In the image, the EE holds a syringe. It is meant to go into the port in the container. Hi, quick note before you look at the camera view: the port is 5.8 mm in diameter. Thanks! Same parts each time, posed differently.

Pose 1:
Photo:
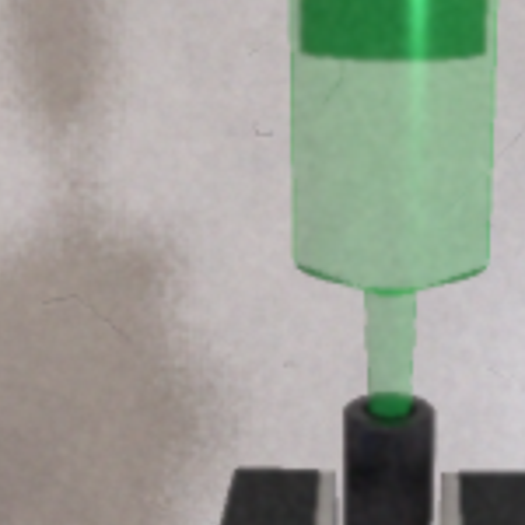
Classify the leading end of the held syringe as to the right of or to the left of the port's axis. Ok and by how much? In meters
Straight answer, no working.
0.0000 m

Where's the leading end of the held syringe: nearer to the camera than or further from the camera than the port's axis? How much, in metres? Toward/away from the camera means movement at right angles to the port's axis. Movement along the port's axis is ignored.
0.0000 m

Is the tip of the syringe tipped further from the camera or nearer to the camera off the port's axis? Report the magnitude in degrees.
0°

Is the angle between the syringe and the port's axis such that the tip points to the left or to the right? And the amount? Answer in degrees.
0°

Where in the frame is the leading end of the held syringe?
(389, 407)

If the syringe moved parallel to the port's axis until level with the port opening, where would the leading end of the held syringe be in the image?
(389, 408)

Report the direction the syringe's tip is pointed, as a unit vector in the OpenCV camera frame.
[-0.01, 0.86, 0.51]

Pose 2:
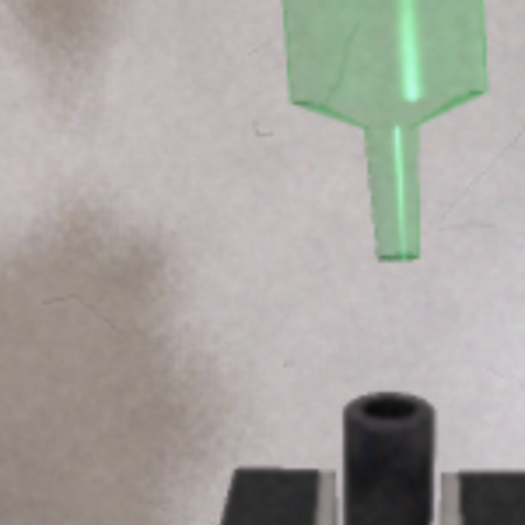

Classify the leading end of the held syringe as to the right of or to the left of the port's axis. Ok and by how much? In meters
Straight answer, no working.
0.0007 m right

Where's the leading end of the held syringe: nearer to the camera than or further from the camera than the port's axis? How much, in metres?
0.0013 m further

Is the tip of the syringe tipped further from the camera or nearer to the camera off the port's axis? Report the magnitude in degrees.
7° nearer

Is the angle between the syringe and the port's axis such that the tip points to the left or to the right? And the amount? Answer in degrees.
4° right

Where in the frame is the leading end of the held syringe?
(398, 257)

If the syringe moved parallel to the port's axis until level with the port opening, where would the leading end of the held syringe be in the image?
(396, 404)

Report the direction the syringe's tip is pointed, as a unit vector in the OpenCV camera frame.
[0.06, 0.92, 0.39]

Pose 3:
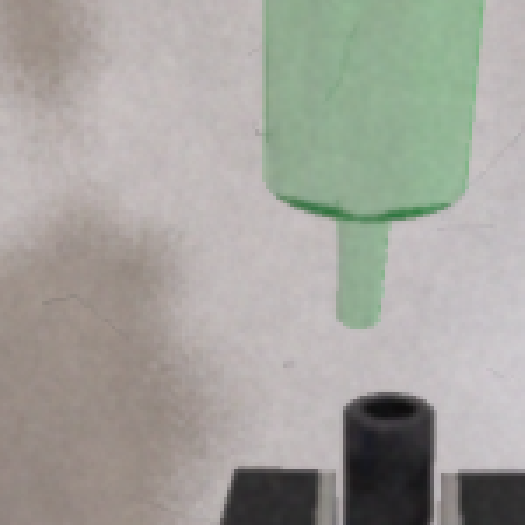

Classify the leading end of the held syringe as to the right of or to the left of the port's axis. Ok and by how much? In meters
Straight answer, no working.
0.0031 m left

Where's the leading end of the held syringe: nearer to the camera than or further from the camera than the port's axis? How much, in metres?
0.0015 m further

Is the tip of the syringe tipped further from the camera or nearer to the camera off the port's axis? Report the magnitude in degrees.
13° further

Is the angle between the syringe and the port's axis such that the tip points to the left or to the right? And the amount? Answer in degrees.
2° left

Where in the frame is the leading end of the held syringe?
(359, 317)

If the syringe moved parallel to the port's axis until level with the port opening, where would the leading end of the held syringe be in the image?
(359, 403)

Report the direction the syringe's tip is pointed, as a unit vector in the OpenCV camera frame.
[-0.05, 0.73, 0.68]

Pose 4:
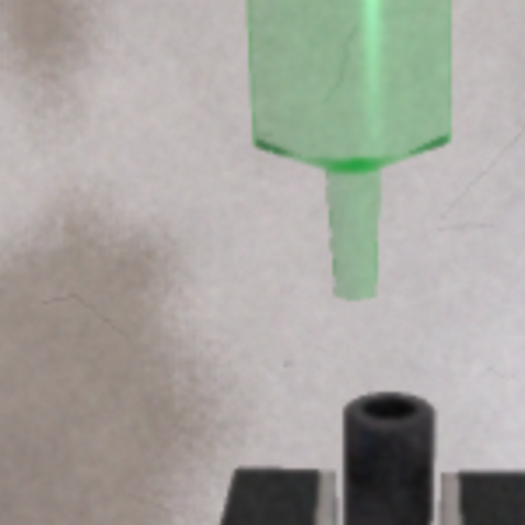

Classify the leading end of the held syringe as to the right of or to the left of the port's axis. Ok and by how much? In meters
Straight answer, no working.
0.0035 m left

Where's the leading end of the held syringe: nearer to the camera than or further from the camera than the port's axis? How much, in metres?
0.0018 m further

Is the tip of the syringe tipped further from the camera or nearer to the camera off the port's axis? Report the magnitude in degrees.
0°

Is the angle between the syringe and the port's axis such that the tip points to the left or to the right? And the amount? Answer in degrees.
1° right

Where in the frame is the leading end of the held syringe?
(355, 293)

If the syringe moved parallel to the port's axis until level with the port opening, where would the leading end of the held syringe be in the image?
(355, 401)

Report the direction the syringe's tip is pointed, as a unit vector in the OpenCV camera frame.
[0.01, 0.86, 0.51]

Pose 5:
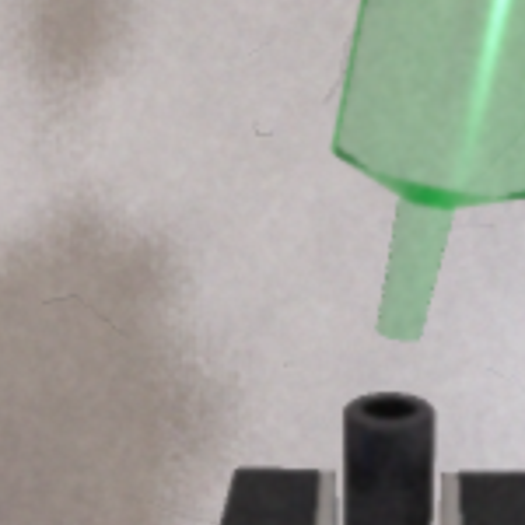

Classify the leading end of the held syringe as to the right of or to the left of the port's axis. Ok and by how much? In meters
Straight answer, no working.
0.0008 m right

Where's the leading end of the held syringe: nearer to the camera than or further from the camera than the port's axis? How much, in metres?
0.0067 m nearer

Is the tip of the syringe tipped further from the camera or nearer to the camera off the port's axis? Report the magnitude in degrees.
4° nearer

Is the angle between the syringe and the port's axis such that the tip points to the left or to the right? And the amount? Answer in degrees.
11° left

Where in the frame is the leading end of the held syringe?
(398, 334)

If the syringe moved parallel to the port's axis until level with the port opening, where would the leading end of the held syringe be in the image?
(396, 436)

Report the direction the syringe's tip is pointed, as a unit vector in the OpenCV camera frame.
[-0.20, 0.87, 0.44]

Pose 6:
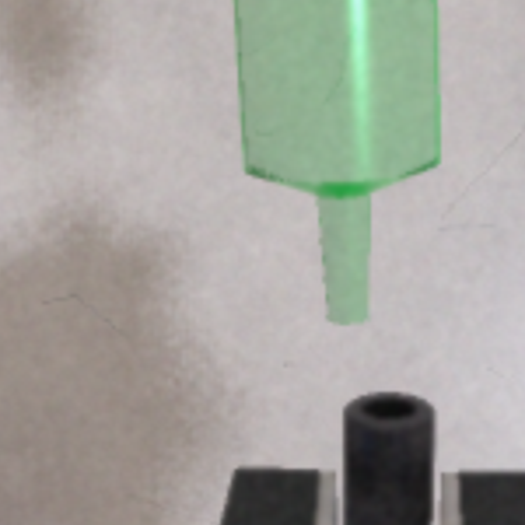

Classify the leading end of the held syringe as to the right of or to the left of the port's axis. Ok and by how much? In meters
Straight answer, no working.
0.0042 m left

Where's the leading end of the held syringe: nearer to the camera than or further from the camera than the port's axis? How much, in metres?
0.0018 m further

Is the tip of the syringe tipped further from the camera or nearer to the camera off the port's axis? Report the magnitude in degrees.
2° nearer

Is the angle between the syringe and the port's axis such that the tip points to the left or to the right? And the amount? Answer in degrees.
2° right

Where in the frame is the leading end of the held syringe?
(348, 318)

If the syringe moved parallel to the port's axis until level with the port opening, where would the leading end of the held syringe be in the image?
(349, 401)

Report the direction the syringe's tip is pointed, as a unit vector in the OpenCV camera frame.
[0.03, 0.88, 0.48]

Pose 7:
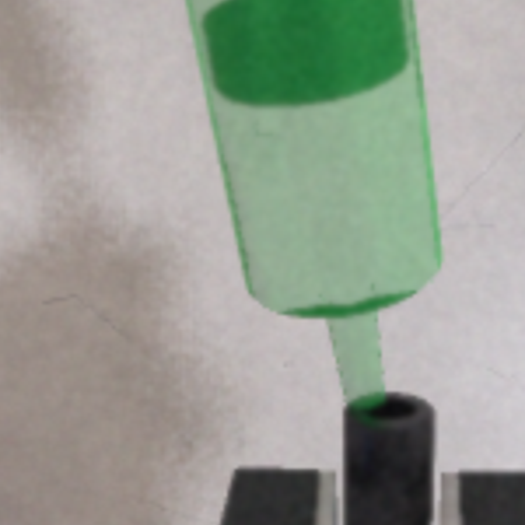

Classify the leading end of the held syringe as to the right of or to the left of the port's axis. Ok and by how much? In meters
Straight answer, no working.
0.0025 m left

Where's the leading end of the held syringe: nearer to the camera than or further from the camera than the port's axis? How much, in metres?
0.0017 m further

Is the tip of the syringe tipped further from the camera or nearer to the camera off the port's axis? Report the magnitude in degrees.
14° further

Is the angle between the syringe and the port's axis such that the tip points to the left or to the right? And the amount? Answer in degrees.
7° right

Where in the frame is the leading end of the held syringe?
(364, 395)

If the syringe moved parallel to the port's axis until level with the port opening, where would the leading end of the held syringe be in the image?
(364, 402)

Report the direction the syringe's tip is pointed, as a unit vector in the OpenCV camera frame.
[0.12, 0.71, 0.69]

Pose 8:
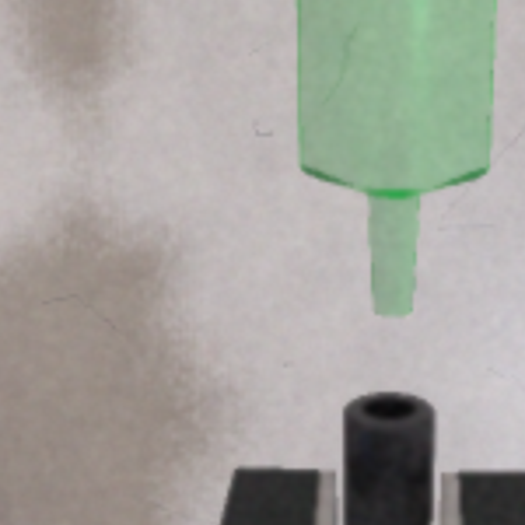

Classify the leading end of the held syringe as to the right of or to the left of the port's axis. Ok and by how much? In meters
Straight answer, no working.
0.0002 m right

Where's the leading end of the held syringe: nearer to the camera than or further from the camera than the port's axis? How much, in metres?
0.0068 m further

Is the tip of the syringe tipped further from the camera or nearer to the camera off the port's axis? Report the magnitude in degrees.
3° further

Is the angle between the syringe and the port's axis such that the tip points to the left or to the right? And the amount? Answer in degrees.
0°

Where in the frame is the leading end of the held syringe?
(392, 310)

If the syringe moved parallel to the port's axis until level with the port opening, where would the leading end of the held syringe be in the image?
(391, 383)

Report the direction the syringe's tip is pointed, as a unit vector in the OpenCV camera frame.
[-0.01, 0.84, 0.55]
